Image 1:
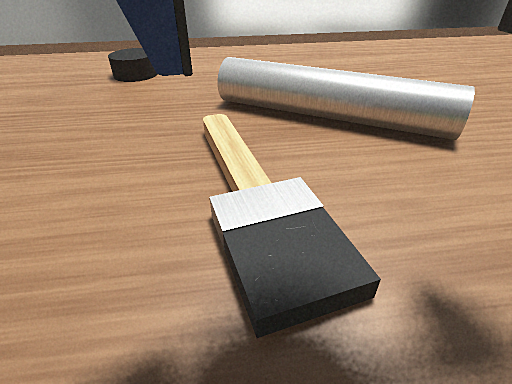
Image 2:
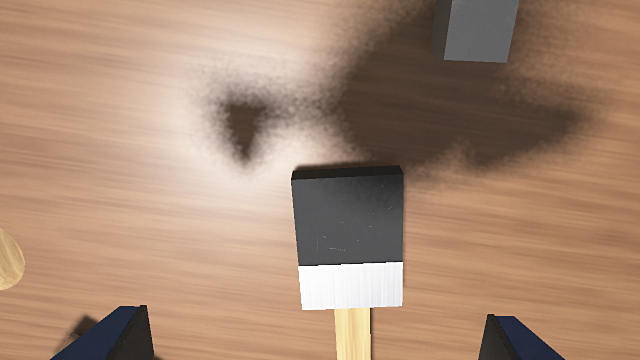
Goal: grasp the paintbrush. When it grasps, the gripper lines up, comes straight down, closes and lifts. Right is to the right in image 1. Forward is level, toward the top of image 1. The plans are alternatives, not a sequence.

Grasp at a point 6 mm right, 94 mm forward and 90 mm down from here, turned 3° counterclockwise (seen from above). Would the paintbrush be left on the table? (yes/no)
yes

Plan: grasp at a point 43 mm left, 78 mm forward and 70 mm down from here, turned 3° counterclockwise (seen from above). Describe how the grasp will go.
The fingers miss it, and close on air.

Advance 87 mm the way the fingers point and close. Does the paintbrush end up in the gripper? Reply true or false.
true

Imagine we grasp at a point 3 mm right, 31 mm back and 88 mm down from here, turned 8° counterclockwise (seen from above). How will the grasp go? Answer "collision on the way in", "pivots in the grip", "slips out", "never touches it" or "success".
never touches it

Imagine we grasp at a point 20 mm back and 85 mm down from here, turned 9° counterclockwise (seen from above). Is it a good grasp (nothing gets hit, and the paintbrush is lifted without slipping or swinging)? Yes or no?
Yes

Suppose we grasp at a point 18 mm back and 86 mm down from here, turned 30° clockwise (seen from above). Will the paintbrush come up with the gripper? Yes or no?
No
